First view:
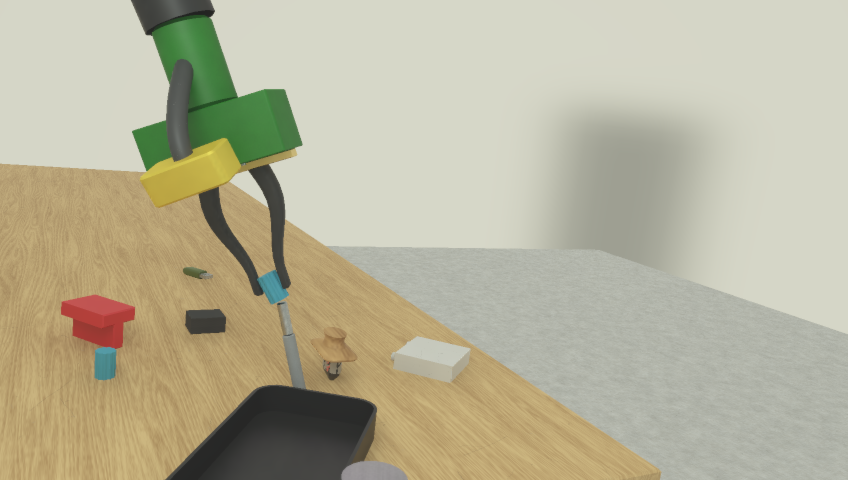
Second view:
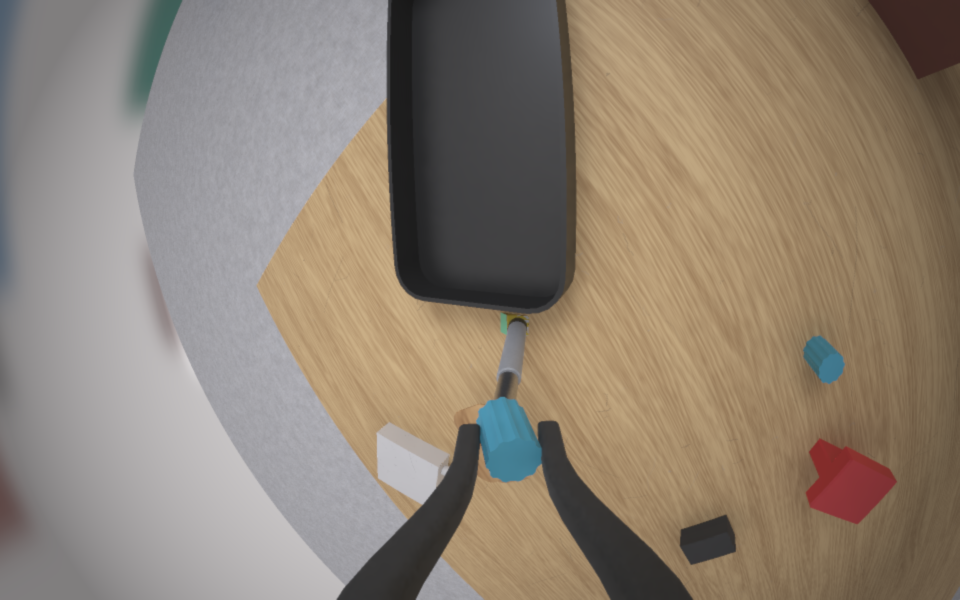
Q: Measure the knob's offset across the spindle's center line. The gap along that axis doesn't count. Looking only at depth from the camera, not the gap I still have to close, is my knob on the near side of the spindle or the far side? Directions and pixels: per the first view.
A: It's on the near side.
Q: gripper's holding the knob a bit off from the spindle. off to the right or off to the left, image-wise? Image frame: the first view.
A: to the left
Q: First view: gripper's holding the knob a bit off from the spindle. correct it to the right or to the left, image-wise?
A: to the right
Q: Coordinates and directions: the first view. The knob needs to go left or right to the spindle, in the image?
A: Right
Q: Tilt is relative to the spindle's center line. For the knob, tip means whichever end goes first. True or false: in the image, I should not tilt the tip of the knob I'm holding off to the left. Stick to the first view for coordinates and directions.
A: False
